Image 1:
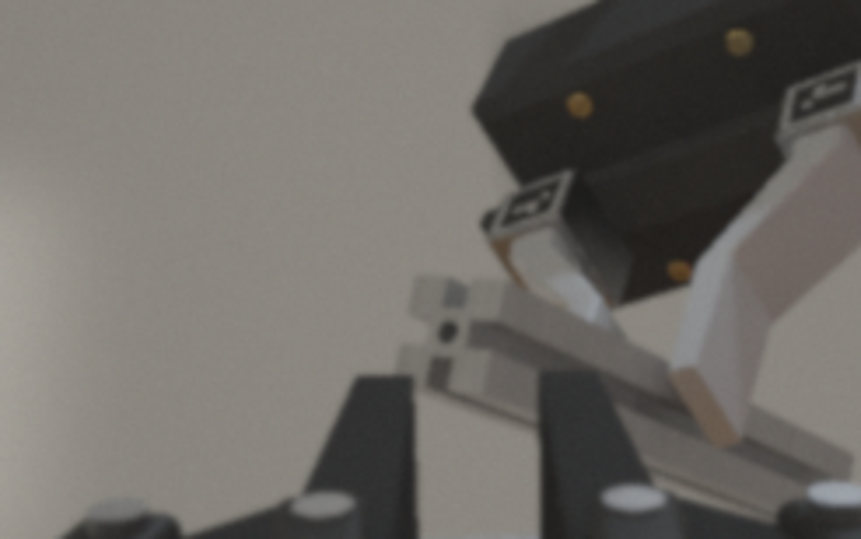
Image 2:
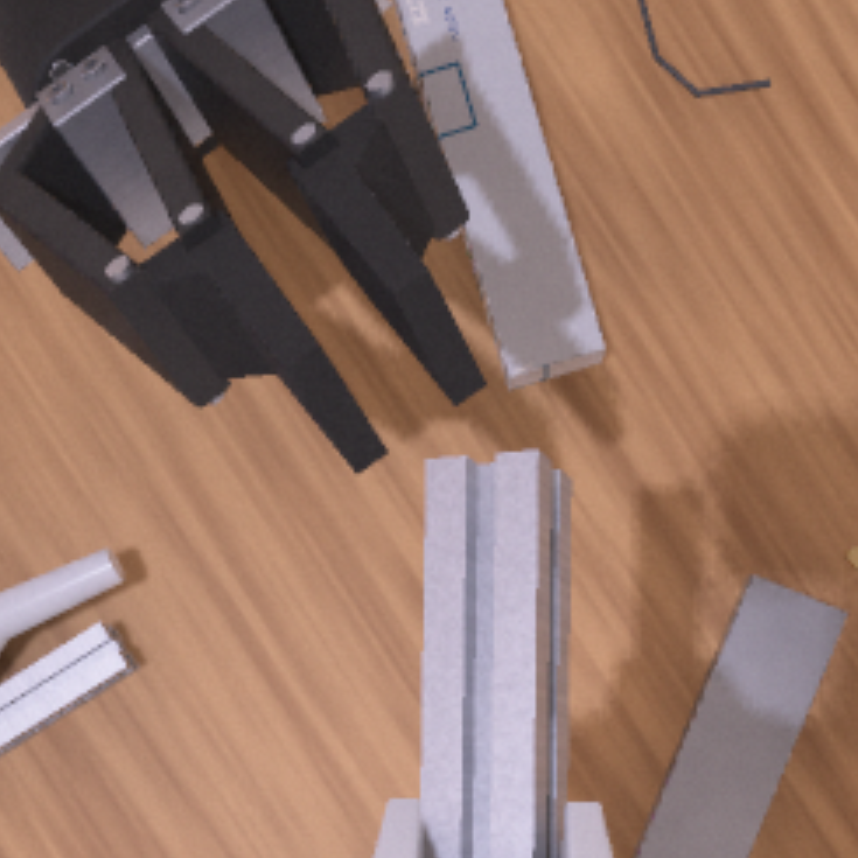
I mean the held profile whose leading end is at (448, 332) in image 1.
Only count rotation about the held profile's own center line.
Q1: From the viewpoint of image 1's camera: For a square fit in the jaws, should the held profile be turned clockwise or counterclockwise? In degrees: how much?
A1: Counterclockwise, 19°

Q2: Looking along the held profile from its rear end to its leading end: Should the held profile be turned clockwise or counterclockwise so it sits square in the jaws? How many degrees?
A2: Clockwise, 19°

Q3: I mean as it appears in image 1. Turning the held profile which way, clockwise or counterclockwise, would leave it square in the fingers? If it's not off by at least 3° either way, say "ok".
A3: Counterclockwise

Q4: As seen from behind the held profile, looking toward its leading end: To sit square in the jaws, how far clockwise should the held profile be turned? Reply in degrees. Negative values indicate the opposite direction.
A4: +19
